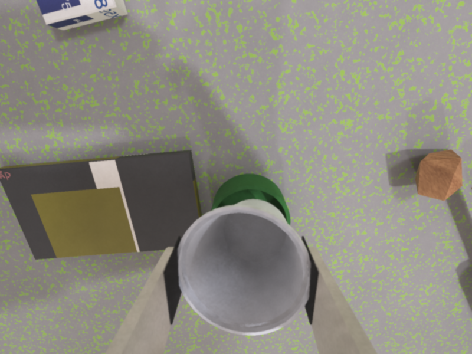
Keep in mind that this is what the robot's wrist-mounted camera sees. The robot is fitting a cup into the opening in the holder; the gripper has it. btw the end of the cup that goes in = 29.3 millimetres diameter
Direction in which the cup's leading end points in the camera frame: [0.17, -0.17, 0.97]
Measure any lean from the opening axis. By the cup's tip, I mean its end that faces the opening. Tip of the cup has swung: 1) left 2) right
2
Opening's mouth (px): (249, 223)
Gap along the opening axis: 6.1 mm
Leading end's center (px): (254, 231)
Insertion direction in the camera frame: [0.00, -0.34, 0.94]
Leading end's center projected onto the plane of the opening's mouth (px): (253, 224)
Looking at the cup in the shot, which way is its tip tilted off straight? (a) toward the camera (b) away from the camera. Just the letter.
b
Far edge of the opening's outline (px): (252, 254)
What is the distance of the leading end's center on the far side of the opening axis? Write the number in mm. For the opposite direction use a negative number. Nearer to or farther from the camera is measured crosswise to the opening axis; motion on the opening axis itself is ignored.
0.7
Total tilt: 14°
